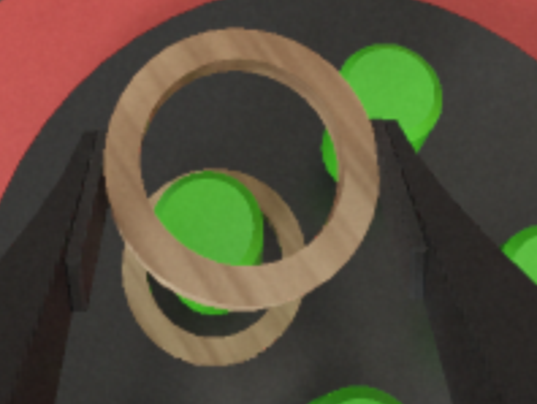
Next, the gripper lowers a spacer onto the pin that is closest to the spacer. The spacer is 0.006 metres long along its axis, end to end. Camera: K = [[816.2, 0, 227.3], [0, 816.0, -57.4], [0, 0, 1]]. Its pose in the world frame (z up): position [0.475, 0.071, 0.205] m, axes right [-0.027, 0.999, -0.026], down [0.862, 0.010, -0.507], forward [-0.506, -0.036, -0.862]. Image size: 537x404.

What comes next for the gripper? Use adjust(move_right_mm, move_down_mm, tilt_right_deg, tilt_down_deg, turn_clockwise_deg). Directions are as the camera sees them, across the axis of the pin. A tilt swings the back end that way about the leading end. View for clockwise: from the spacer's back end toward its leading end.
adjust(-6.8, 3.4, -7, -1, 0)
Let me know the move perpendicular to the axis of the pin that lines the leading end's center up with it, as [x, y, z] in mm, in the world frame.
[3.6, -6.7, 0.0]
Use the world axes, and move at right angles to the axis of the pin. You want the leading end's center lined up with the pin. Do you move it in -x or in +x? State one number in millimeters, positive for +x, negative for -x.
3.6
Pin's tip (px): (206, 225)
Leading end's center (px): (239, 165)
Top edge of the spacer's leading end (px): (238, 41)
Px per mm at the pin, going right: 5.2
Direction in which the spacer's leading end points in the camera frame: [-0.10, 0.49, 0.86]
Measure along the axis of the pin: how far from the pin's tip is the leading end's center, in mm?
Unclear from nearly end-on: about 23 to 40 mm. A side view would settle it.
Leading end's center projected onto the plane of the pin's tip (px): (241, 207)
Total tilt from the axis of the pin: 8 deg
